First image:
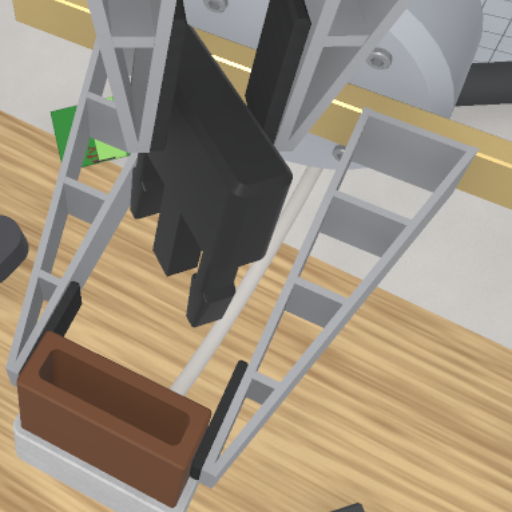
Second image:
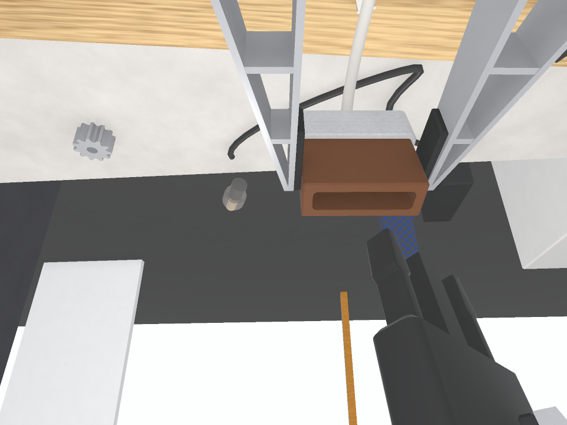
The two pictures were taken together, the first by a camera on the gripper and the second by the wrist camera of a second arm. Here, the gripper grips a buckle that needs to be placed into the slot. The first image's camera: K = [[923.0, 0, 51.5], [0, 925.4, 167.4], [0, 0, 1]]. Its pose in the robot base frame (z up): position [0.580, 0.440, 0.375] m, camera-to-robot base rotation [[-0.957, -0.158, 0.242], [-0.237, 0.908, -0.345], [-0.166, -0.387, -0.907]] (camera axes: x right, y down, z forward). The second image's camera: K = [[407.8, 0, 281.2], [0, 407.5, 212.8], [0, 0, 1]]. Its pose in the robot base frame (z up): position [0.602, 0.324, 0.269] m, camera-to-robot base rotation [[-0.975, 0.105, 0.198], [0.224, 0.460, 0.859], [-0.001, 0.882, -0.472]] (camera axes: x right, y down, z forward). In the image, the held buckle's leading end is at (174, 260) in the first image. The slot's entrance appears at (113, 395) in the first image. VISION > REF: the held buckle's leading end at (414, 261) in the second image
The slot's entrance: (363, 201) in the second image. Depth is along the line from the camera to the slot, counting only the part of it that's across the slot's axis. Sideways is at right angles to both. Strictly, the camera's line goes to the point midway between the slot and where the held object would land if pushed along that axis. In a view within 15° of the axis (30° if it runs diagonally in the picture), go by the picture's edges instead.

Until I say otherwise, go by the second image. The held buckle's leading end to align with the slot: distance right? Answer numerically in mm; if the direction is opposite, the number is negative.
-7.0
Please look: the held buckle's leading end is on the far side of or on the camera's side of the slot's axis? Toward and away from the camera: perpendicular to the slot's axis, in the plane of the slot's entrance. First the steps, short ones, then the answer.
The second image: leading end at (414, 261), slot at (363, 201)
The first image: leading end at (174, 260), slot at (113, 395)
Let g be the gap along the axis, d the offset away from the second image's camera, and s the offset to the right in the second image
s ≈ 7.0 mm
In the second image it looks 13.3 mm out along the axis: 0.7 g + 0.71 d - 0.03 s = 13.3
In the first image it looks 20.6 mm out along the axis: 0.41 g - 0.91 d - 0.01 s = 20.6
Solving: g = 29.1 mm, d = -9.6 mm
So: camera's side
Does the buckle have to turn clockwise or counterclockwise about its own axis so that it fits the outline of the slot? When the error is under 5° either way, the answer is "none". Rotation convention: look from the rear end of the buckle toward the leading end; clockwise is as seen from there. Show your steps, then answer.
Across its leading end, its midline runs from (403, 268) to (425, 254)
Matched to the slot, that would run from (411, 270) to (417, 252)
So it's rolled about 41° clockwise
So: counterclockwise
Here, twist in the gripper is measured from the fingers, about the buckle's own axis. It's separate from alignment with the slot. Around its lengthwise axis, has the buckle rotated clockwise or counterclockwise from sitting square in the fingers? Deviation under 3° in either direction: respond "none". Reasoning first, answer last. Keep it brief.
Across its leading end, its midline runs from (403, 268) to (425, 254)
Square in the fingers, that would run from (401, 266) to (427, 257)
So it's rolled about 19° counterclockwise
So: counterclockwise
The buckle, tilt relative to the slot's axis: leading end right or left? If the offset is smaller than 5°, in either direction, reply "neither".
neither
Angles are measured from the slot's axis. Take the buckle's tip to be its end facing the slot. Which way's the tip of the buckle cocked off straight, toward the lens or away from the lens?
Away
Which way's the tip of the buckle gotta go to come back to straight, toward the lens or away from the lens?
Toward
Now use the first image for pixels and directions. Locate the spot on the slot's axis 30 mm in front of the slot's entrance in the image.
(121, 308)
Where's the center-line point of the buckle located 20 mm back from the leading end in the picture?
(193, 176)
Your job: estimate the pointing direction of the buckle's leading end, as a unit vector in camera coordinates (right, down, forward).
[-0.02, 0.64, 0.77]
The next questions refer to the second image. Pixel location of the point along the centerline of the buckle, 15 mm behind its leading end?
(440, 332)
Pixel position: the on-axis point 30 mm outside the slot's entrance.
(386, 300)
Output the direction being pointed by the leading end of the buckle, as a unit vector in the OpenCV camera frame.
[-0.03, -0.67, 0.74]
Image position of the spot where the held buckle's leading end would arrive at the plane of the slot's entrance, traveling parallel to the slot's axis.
(384, 165)
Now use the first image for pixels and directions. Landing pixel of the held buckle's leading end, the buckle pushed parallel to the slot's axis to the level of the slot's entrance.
(159, 349)
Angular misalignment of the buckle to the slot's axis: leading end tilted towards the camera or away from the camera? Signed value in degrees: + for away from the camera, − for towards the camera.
-2
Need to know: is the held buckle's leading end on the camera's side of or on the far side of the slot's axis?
far side
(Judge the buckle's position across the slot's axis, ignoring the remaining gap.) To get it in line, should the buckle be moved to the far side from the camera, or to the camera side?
To the camera side, 9.9 mm.
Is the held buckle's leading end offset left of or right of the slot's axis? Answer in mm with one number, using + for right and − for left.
6.7
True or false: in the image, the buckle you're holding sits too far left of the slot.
False
